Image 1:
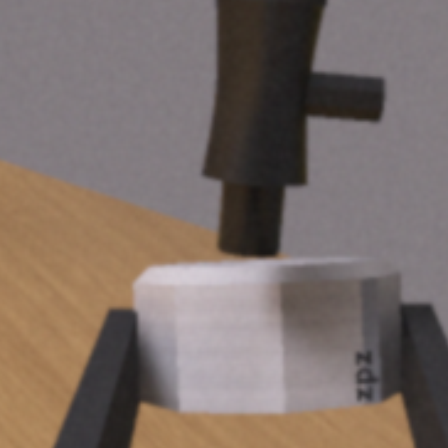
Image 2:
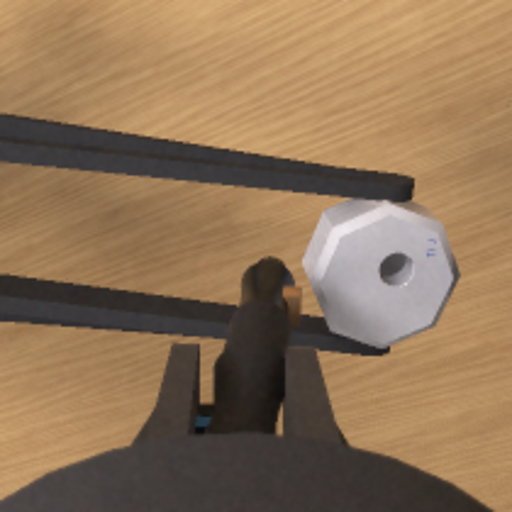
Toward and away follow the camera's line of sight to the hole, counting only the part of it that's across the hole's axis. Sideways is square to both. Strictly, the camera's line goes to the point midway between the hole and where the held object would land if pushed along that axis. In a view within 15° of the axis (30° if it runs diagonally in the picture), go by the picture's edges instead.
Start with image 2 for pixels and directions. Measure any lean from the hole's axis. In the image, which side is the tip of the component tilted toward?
Right
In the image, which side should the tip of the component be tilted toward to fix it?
Left
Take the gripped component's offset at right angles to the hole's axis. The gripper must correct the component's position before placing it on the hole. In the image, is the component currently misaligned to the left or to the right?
To the left
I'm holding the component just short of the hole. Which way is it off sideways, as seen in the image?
Left.
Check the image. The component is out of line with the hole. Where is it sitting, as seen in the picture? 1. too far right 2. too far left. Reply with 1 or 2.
2
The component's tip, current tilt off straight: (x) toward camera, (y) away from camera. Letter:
x
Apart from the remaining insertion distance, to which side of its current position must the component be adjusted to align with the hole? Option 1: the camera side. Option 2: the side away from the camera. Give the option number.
2
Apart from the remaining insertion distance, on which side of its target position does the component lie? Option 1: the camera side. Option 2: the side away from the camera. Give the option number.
1
